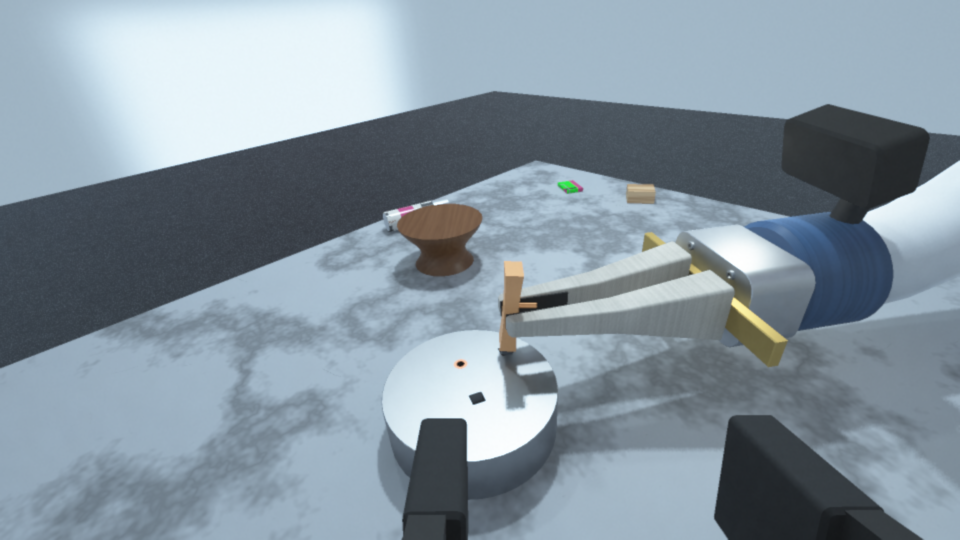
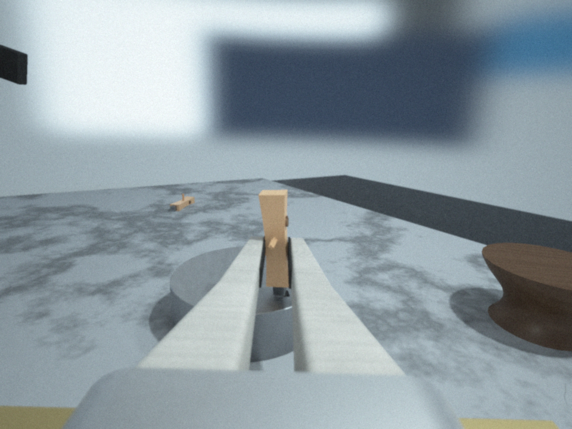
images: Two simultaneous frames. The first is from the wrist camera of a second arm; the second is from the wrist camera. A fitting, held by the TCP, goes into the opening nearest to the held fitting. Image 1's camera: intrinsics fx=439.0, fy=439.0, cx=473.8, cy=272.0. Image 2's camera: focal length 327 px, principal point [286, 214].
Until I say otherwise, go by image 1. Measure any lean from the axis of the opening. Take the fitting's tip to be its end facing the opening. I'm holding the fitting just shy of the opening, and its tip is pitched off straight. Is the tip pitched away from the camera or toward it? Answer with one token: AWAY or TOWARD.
AWAY

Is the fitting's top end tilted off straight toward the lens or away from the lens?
Toward the lens, 4 degrees.

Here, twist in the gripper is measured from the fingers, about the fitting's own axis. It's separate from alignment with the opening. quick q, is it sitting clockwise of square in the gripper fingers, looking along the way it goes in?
yes

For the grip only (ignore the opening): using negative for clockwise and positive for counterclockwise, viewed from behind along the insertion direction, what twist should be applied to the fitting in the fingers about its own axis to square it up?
10°

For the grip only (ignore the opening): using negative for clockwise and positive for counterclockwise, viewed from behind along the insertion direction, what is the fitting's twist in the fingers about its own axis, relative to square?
-10°

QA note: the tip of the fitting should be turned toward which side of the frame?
Right

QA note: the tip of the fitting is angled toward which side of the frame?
Left

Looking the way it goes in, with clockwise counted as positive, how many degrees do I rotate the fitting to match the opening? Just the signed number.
-20

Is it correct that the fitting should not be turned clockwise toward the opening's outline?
Yes

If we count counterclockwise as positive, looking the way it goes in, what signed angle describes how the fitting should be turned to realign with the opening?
20°

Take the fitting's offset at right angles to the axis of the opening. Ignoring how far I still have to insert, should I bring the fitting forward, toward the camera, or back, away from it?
I should bring it back.
